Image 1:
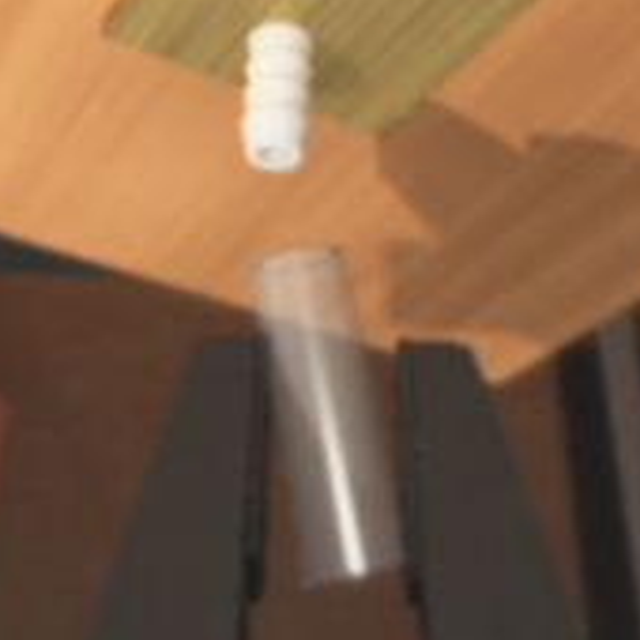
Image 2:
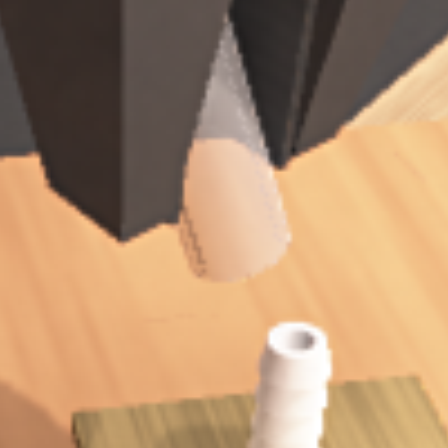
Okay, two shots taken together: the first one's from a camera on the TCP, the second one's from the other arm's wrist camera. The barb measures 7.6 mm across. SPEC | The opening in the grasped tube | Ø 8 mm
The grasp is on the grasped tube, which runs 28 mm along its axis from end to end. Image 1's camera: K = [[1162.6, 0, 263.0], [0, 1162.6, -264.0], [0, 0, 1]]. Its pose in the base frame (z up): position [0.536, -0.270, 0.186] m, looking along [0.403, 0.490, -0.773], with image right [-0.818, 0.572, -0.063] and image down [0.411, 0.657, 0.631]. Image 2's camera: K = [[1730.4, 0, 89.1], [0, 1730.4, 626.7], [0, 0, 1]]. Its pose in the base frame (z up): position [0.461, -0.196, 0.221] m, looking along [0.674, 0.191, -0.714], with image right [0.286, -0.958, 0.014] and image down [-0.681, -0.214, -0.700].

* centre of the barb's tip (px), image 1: (273, 154)
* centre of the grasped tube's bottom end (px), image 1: (296, 258)
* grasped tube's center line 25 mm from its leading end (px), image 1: (350, 534)
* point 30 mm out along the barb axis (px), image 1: (254, 457)
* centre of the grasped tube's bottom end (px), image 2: (240, 251)
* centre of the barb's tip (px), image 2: (297, 340)
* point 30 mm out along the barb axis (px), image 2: (330, 63)
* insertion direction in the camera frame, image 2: [-0.01, 0.70, 0.71]
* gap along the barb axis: 8.4 mm
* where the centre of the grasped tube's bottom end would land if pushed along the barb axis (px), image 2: (233, 321)
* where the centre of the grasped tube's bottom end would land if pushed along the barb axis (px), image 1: (299, 186)
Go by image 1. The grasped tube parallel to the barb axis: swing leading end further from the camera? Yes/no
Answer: yes
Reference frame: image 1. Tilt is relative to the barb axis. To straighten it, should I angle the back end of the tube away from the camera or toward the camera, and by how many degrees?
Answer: Toward the camera, 13 degrees
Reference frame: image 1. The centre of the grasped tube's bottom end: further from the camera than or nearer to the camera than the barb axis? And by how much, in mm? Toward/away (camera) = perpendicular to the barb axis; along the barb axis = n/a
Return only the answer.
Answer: further, 6.3 mm
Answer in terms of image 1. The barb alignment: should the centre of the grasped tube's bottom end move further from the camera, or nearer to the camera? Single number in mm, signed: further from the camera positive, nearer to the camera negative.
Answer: -6.3
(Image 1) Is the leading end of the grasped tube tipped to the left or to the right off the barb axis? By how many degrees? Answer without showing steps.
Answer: left, 15°
